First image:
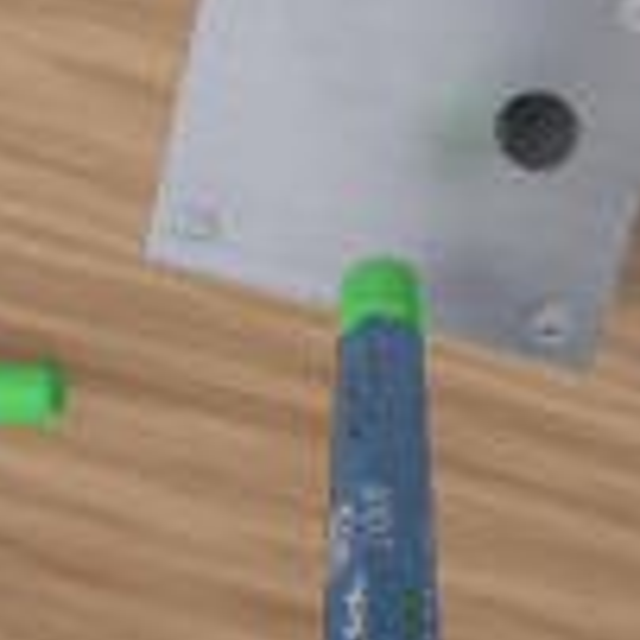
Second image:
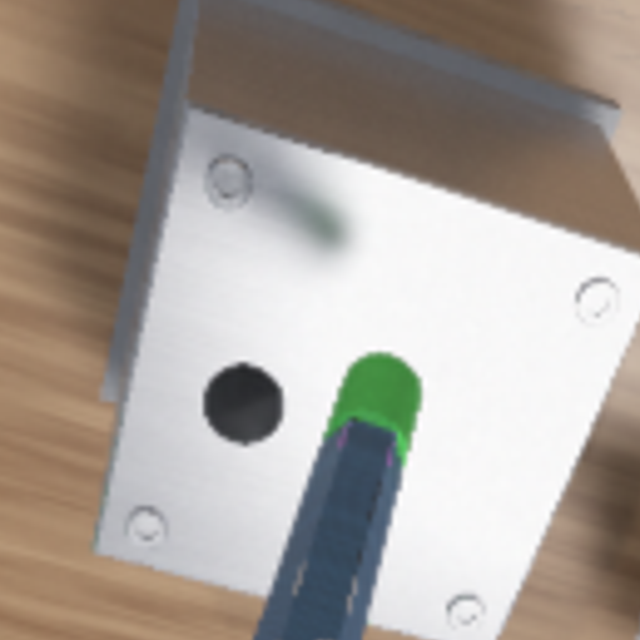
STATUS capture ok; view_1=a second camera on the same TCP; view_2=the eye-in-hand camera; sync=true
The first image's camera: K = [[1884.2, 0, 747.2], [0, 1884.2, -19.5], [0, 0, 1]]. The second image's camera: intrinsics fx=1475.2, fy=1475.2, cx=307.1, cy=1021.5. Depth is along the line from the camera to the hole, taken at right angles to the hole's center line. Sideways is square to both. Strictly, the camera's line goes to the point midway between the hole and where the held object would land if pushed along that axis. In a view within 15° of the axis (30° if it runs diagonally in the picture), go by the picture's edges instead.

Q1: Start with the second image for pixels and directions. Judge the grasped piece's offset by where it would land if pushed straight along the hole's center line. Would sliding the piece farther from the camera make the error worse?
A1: No

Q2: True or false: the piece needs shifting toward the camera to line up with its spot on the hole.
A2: False

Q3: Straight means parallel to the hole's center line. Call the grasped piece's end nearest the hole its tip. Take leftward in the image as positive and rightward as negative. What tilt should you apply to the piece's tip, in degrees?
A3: 11°

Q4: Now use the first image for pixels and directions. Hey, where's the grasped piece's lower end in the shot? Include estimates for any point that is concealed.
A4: (380, 291)

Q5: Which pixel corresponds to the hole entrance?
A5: (537, 131)

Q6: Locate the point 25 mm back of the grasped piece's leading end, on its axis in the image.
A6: (380, 406)

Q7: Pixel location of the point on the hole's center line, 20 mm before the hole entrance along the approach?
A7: (514, 206)

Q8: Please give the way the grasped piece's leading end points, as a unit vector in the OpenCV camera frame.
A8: [-0.19, -0.23, 0.95]

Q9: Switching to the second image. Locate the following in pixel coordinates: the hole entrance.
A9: (243, 405)

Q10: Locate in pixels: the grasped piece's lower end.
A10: (382, 388)

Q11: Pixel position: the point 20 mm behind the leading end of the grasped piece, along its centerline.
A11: (350, 497)

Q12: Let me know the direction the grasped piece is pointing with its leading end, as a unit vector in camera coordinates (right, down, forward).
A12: [0.17, -0.74, 0.65]

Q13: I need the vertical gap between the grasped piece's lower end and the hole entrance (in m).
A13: 0.0183 m

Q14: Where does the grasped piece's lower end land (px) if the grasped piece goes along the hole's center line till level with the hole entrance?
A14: (373, 312)

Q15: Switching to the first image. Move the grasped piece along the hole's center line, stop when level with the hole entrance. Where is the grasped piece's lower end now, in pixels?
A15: (412, 216)

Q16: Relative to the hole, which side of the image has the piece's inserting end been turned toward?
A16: Left

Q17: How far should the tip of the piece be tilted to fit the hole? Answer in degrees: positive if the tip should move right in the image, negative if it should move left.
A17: +9°
